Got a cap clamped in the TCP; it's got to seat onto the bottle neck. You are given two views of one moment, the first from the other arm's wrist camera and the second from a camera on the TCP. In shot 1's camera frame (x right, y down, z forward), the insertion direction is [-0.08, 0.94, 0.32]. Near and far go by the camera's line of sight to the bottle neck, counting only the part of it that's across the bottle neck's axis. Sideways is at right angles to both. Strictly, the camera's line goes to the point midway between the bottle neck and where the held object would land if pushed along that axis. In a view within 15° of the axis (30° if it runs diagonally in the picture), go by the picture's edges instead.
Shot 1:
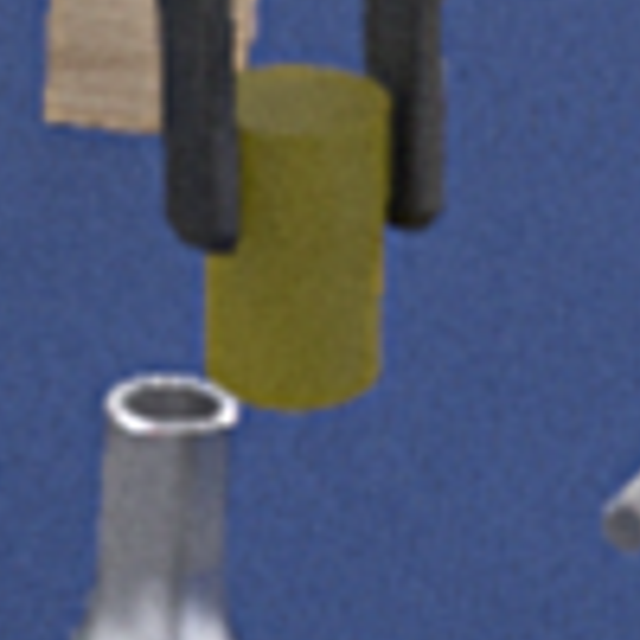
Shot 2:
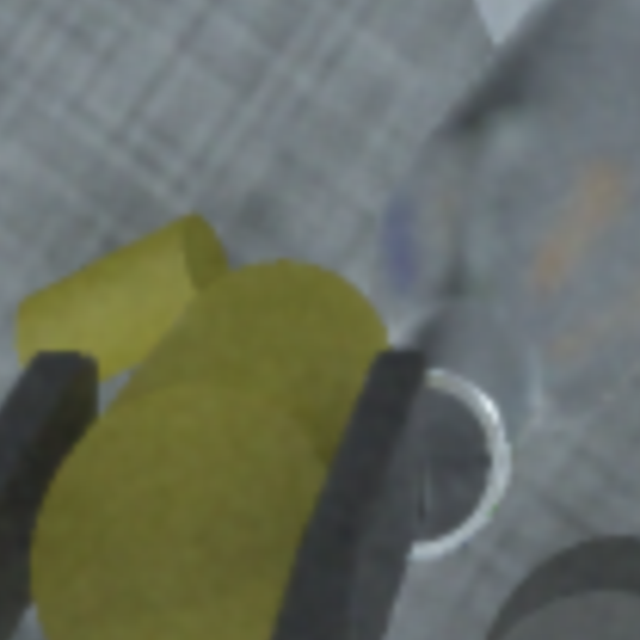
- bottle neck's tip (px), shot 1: x=171, y=403
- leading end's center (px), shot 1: x=291, y=370
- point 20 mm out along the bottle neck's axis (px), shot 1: x=186, y=180
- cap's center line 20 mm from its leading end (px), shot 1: x=295, y=150
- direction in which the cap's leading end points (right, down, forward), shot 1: [-0.02, 0.91, 0.41]
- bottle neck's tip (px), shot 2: x=418, y=464
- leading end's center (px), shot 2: x=273, y=391
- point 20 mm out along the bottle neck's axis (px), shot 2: x=338, y=621
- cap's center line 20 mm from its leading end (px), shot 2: x=203, y=514
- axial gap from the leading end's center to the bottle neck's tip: 4.4 mm
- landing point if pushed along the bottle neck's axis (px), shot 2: x=293, y=364
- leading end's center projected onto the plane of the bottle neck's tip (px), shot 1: x=287, y=418
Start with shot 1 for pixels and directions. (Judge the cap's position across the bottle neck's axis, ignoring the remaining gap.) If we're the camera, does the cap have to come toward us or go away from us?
away from us
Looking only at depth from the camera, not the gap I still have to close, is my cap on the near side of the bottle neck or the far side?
It's on the near side.
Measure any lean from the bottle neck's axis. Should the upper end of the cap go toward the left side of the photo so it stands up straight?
No
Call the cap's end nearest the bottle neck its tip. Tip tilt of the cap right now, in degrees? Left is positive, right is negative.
-3.3°
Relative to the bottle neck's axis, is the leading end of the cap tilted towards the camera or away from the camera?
away
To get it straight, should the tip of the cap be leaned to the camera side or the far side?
Lean it 5.2° to the camera side.
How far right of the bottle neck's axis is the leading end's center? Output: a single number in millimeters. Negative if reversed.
9.8
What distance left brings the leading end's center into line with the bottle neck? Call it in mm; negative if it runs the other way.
9.8
